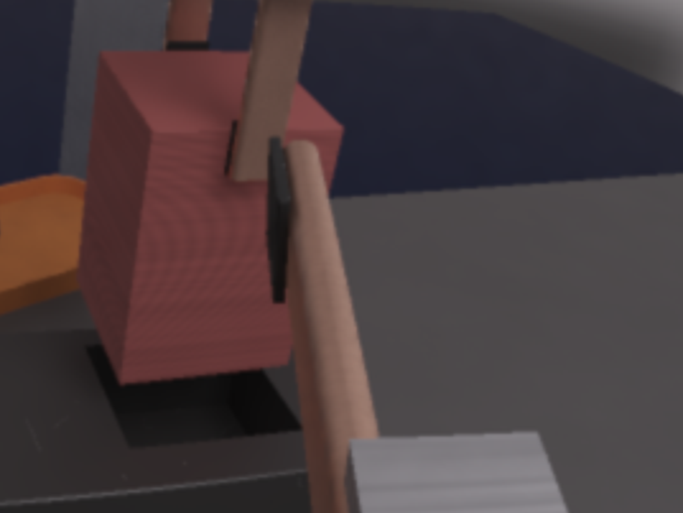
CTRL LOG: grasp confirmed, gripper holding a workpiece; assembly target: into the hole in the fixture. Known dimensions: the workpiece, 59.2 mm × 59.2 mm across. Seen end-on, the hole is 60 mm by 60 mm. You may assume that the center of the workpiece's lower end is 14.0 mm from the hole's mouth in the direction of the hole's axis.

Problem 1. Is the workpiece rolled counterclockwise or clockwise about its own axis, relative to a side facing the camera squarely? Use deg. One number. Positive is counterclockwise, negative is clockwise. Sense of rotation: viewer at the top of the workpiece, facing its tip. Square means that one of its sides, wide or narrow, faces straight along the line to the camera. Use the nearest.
24
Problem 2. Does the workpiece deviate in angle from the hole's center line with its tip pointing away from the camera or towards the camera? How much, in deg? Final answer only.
Away, 6°
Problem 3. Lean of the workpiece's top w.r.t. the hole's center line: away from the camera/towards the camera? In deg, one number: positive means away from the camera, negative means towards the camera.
-6
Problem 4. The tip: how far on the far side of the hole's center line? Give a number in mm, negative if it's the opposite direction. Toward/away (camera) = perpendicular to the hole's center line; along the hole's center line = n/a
18.8
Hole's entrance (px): x=190, y=387
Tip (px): x=178, y=321
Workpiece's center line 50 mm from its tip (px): x=198, y=197
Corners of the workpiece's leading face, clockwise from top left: x=76, y=280, x=226, y=269, x=287, y=365, x=119, y=384
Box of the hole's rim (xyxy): [84, 335, 304, 448]
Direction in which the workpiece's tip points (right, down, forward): [-0.14, 0.86, 0.49]
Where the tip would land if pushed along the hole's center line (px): x=173, y=355
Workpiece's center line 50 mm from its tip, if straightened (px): x=196, y=190
